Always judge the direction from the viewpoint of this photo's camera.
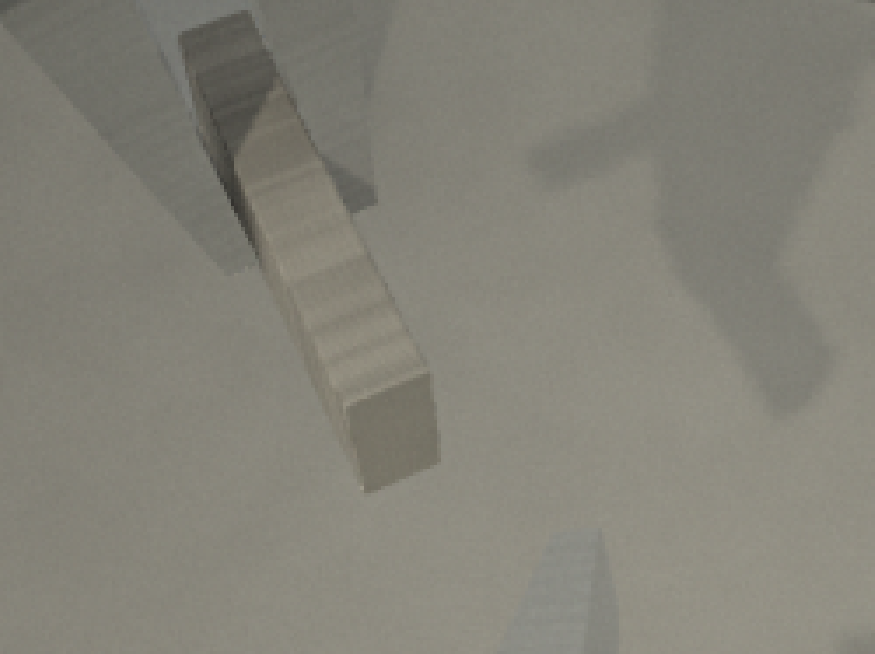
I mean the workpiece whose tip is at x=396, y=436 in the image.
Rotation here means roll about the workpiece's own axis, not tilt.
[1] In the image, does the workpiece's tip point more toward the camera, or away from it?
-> Toward
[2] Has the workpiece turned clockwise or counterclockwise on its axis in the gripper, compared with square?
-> Clockwise
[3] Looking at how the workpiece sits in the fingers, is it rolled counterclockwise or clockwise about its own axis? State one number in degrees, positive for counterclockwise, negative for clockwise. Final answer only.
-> -8
